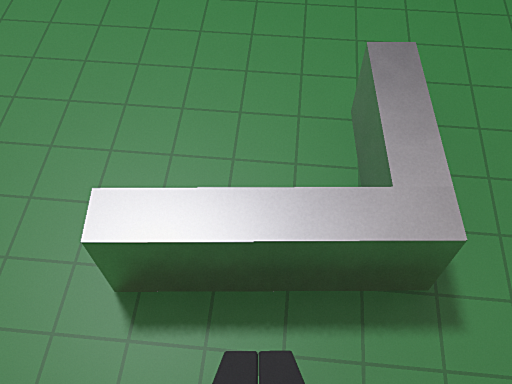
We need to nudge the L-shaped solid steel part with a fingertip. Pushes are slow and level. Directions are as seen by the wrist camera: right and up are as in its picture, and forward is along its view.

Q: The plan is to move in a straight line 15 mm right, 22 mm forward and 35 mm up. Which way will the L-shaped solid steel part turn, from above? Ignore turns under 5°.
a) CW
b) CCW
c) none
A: c

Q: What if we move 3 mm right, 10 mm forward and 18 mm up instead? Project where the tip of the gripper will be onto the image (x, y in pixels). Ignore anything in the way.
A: (267, 301)
